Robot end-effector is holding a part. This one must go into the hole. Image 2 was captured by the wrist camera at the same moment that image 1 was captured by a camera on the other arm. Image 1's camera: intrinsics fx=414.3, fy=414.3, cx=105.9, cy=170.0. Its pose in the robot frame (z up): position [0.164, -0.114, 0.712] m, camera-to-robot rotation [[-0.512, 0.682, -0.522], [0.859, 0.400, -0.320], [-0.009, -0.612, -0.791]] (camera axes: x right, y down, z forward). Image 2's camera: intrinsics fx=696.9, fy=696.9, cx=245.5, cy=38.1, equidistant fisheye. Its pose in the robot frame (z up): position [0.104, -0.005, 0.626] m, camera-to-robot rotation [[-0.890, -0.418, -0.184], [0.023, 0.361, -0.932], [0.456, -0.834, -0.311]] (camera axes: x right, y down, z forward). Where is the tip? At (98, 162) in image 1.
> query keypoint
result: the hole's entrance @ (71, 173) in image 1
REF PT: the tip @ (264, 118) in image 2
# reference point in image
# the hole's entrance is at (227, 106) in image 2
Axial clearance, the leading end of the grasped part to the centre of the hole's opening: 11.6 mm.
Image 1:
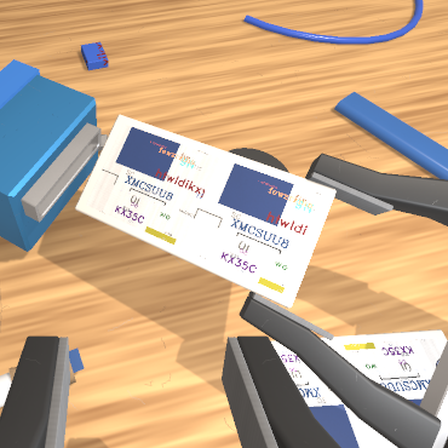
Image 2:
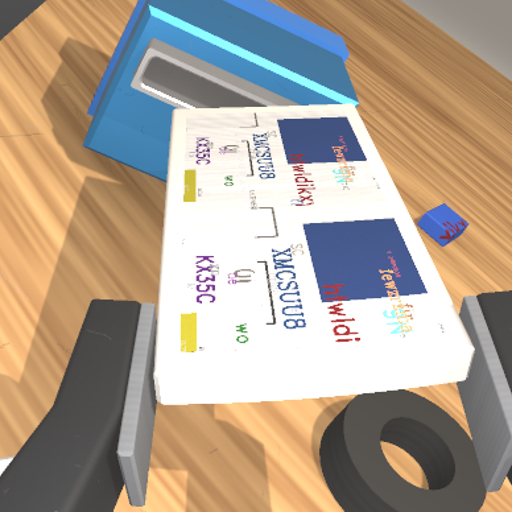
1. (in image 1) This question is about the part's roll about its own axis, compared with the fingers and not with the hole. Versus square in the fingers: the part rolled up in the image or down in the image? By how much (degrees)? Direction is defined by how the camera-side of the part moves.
0.1° down
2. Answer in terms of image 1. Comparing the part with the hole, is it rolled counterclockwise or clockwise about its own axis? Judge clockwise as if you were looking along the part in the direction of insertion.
counterclockwise
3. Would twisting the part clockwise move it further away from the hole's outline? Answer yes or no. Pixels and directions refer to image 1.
No
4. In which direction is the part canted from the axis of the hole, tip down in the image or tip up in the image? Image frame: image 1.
down
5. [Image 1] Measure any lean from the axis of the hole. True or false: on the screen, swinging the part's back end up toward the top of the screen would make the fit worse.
True
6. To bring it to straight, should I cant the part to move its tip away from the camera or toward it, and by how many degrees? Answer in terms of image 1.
Tip toward the camera, 2.6°
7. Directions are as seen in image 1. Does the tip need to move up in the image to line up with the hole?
no
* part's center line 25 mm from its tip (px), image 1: (141, 180)
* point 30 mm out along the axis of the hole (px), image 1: (120, 197)
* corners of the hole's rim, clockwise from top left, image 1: (98, 132), (99, 145), (41, 217), (38, 206)
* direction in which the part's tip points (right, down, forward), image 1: [-0.86, -0.35, 0.36]
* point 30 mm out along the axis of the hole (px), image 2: (227, 155)
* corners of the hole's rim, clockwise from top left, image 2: (152, 56), (312, 128), (297, 153), (139, 83)
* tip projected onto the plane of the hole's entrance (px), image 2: (262, 101)
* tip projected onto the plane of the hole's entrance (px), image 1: (79, 153)
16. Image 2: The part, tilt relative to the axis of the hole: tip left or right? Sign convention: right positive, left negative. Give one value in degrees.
-2.4
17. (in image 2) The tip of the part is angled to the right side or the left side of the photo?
It is angled to the left side.
